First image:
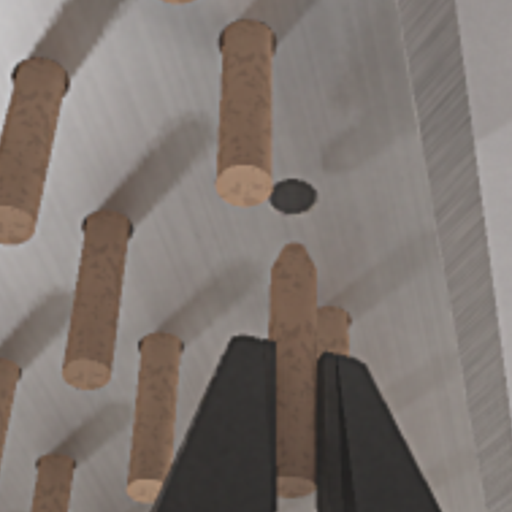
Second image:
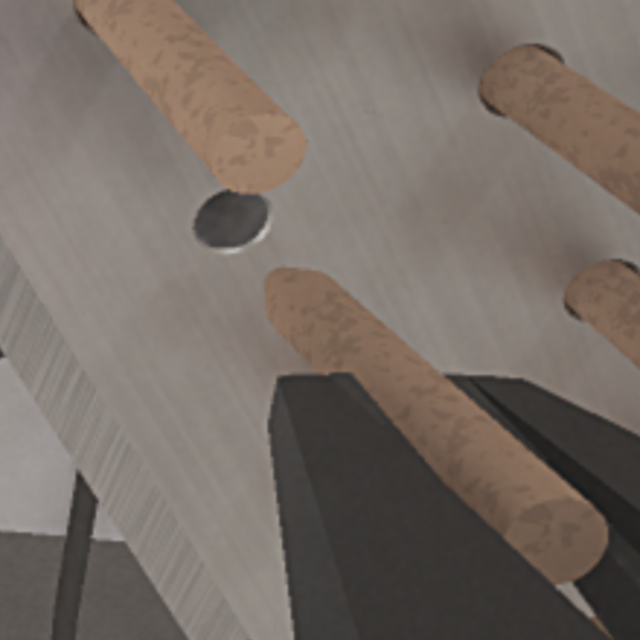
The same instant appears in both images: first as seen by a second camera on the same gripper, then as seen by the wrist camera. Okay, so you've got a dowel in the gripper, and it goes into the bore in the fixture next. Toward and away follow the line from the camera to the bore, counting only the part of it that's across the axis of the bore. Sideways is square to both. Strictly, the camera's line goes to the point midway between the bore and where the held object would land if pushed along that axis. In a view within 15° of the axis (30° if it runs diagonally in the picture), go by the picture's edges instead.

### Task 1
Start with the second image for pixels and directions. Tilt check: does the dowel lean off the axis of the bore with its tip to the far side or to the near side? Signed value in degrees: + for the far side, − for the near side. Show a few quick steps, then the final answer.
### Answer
If it were straight, the dowel would be seen about 44° from end-on
It's seen about 36° from end-on
Its back end leans 44 - 36 = 8° to the near side, so its tip points to the far side
Answer: 8
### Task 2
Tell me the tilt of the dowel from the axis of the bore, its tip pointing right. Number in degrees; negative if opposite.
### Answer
-5
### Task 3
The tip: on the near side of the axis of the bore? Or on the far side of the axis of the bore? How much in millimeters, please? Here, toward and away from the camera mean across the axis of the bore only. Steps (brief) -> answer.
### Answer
The second image: tip at (281, 283), bore at (232, 221)
The first image: tip at (294, 249), bore at (292, 198)
Let g be the gap along the axis, d the offset away from the second image's camera, and s the offset to the right in the second image
s ≈ -0.1 mm
In the second image it looks 6.1 mm out along the axis: 0.66 g + 0.75 d = 6.1
In the first image it looks 6.6 mm out along the axis: 0.68 g - 0.69 d + 0.25 s = 6.6
Solving: g = 9.5 mm, d = -0.2 mm
Answer: Near side, 0.2 mm
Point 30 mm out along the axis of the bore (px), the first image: (295, 372)
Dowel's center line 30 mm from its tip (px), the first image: (289, 463)
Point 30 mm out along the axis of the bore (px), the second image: (427, 464)
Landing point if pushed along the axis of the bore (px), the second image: (231, 219)
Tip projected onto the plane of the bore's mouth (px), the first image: (293, 199)
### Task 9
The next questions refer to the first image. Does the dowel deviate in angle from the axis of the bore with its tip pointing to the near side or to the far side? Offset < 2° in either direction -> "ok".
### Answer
Near side
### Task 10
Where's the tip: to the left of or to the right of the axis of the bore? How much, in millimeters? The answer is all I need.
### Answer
Right, 0.1 mm
